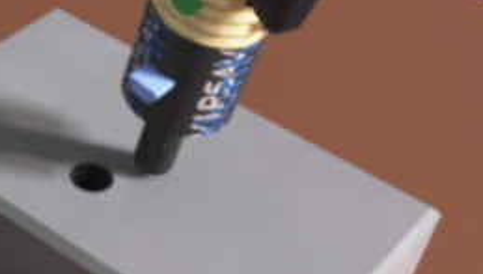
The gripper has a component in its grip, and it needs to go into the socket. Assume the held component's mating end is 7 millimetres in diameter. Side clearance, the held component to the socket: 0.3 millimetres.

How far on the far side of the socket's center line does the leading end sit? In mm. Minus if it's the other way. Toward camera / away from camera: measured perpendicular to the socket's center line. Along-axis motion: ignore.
4.9
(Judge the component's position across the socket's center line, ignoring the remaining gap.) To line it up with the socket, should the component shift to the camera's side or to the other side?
the camera's side
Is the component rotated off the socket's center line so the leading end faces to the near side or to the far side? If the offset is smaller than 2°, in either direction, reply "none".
far side
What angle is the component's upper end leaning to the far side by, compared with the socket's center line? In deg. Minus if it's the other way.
-6
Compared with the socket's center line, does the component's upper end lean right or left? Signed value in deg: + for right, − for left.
6
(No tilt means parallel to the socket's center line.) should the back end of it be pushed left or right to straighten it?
left
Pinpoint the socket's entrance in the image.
[91, 177]
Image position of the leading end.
[152, 160]
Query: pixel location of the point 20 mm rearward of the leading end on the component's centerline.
[184, 76]
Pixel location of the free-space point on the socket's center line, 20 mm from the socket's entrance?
[107, 82]
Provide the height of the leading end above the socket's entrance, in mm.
2.0
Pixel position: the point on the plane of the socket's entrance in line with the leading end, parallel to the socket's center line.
[150, 169]
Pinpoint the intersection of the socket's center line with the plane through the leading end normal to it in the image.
[92, 168]
